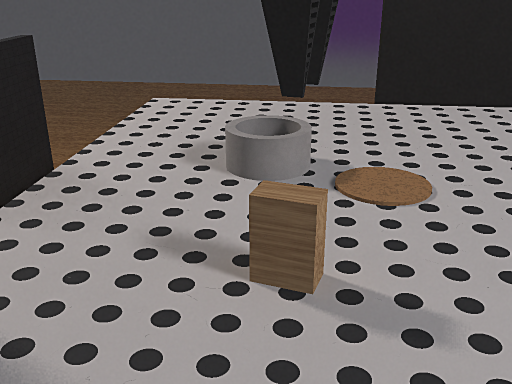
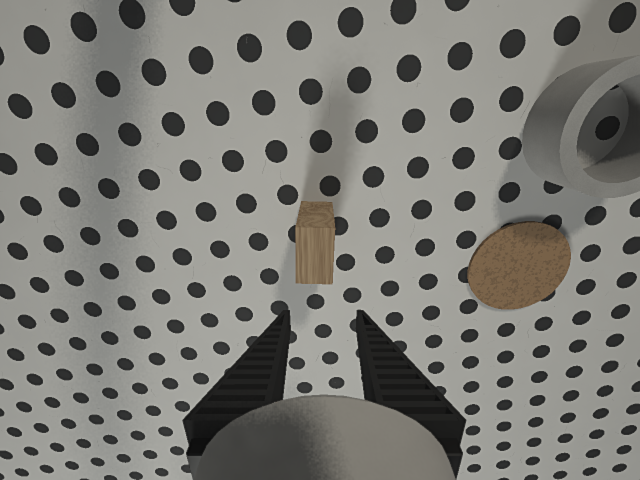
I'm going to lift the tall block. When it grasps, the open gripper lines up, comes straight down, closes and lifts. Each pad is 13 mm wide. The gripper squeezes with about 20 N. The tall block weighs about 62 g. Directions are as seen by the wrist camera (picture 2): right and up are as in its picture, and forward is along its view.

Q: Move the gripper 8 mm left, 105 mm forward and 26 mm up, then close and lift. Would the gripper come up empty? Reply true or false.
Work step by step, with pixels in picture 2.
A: Open fingertips: (292, 261) and (334, 261)
Their height above the table: 35 mm
Way in: clear.
The fingers overlap it by 35 mm from their tips.
Width at the pads: 30 mm
Once gripped, the pads press on it head-on.
Weight: about 62 g
Center of mass: (315, 239), 22 mm horizontally from the middle of where it's gripped
The pads can hold that.
Answer: false

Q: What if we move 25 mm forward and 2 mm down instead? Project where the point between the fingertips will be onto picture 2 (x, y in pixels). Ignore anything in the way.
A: (322, 313)

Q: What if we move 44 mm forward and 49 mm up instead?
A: (322, 236)

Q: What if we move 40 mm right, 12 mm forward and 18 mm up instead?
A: (388, 284)
